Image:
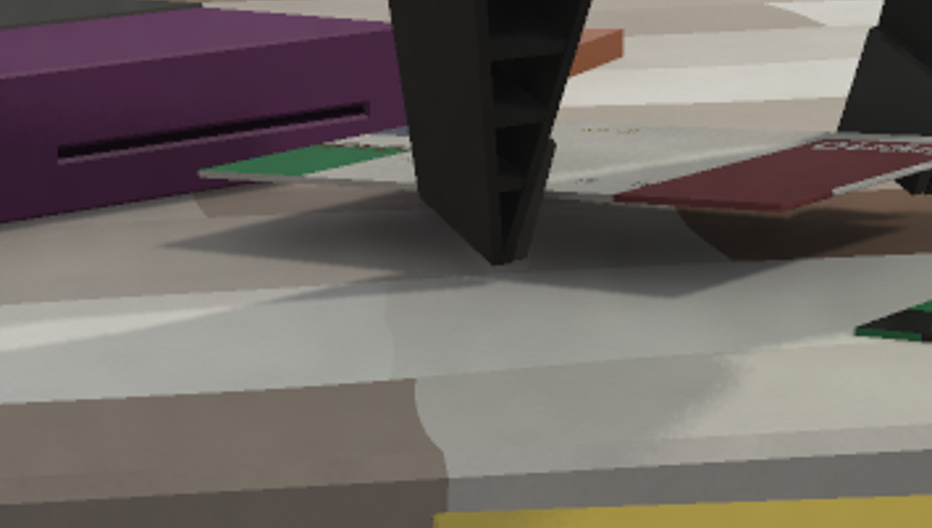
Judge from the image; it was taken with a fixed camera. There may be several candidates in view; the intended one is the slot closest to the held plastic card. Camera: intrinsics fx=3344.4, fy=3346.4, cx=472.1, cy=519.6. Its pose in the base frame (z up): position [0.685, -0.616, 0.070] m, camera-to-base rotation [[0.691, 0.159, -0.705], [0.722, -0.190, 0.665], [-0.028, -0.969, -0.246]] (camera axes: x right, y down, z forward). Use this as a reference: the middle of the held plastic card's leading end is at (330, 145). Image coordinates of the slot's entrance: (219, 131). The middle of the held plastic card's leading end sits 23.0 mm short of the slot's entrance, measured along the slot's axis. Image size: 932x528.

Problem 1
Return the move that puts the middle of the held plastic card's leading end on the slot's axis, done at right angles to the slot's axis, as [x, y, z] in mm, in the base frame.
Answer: [0.0, 0.0, 0.0]

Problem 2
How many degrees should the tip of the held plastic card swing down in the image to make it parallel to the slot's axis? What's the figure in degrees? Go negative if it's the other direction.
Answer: -3

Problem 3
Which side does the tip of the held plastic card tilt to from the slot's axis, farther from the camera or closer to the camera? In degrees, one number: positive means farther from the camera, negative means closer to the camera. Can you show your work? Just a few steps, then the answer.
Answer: Tip at (330, 145)
50 mm back along its center line: (645, 161)
If it were straight, that would be at (601, 177)
The difference has a component of 46.4 px farther from the camera
At about 5.57 px/mm, that's 46.4 / 5.57 = 8.3 mm
Its rear end leans asin(8.3 / 50) = 10° that way, so its tip points closer to the camera
So: -10

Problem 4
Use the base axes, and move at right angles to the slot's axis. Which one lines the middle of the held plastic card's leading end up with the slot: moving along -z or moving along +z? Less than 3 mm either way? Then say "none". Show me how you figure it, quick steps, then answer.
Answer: Move down in the image ≈ 0.0 mm, along [0.00, -0.20, -0.98]
Move farther from the camera ≈ 0.0 mm, along [0.00, 0.98, -0.20]
z: 0.0 × -0.98 + 0.0 × -0.2 = 0.0 mm
So: none

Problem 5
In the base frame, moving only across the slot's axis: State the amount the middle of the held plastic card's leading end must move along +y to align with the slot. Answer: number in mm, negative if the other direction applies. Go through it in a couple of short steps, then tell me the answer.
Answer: Move down in the image ≈ 0.0 mm, along [0.00, -0.20, -0.98]
Move farther from the camera ≈ 0.0 mm, along [0.00, 0.98, -0.20]
y: 0.0 × -0.2 + 0.0 × 0.98 = 0.0 mm
So: 0.0
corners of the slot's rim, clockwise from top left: (66, 148), (361, 105), (362, 115), (67, 158)
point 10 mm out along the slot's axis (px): (267, 137)
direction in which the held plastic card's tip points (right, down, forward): [-0.81, -0.10, 0.58]
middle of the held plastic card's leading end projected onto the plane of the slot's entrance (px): (220, 131)
